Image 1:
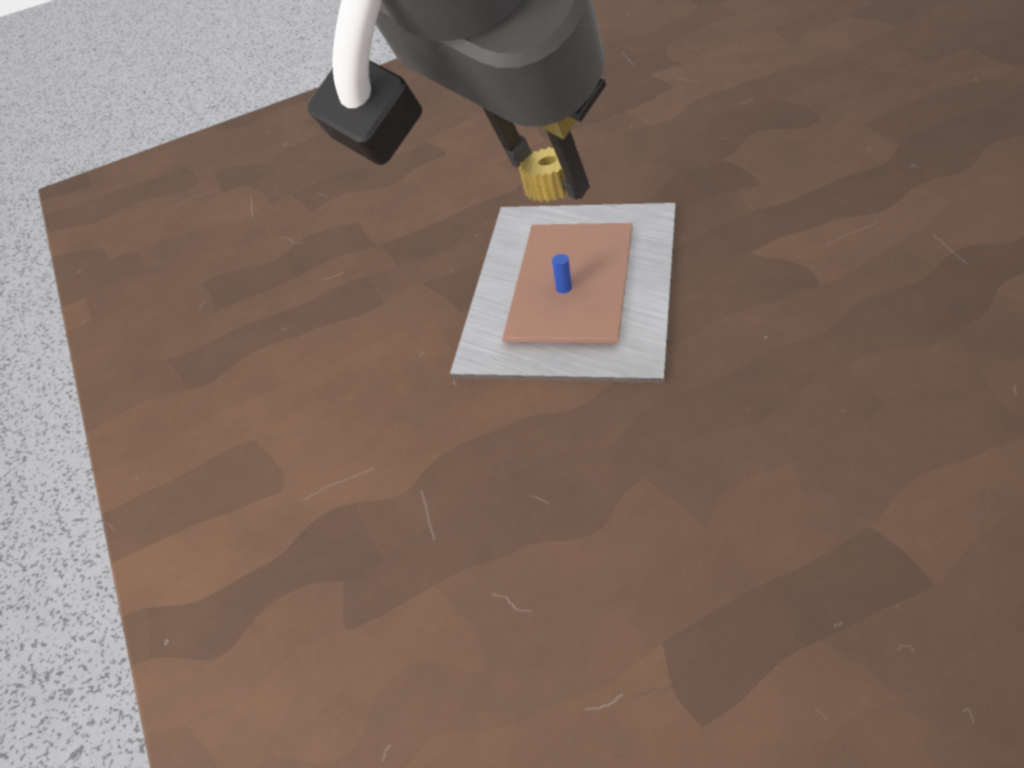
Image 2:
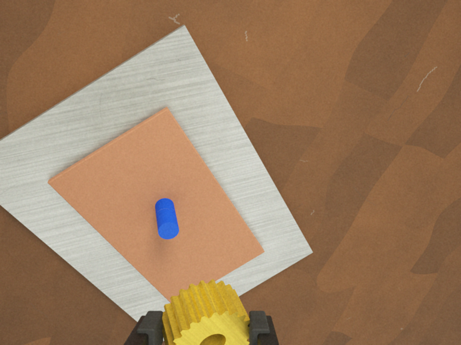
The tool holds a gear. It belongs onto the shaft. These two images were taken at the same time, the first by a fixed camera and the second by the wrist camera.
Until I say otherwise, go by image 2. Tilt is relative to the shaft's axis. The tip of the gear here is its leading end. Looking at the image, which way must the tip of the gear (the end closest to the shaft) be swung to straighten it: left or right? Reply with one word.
right
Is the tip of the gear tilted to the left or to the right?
The tip is tilted to the left.
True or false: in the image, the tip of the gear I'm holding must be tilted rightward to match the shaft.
True
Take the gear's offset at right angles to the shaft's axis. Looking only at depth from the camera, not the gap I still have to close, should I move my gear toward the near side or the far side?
Toward the near side.
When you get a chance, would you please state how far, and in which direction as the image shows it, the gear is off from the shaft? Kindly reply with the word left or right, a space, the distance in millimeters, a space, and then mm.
right 7.4 mm
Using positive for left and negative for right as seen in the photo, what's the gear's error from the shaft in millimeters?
-7.4 mm
